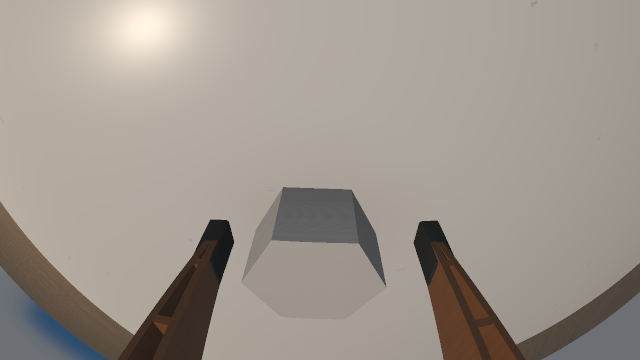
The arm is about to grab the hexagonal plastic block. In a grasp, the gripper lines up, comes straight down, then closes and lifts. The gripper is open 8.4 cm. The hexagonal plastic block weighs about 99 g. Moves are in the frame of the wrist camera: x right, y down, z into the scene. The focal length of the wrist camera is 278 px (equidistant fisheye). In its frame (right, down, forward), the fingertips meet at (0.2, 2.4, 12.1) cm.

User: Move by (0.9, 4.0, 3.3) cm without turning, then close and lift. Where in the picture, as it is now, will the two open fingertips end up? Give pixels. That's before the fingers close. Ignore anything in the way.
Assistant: (267, 286) and (408, 285)

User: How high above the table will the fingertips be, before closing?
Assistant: 1.5 cm

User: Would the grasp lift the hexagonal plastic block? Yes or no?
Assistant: No
